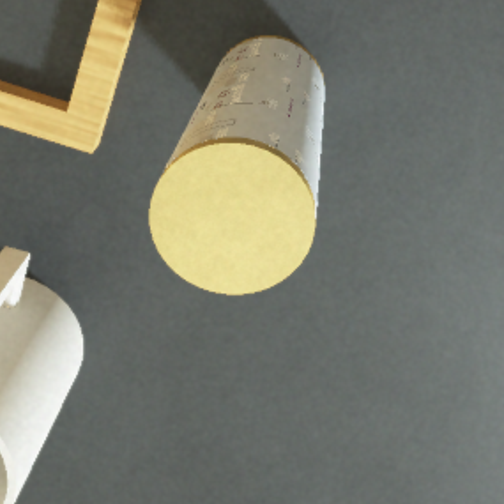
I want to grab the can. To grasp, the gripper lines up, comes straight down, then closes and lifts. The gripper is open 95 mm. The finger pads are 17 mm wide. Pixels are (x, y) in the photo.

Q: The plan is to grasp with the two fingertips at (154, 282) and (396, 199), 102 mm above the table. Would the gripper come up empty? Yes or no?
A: Yes
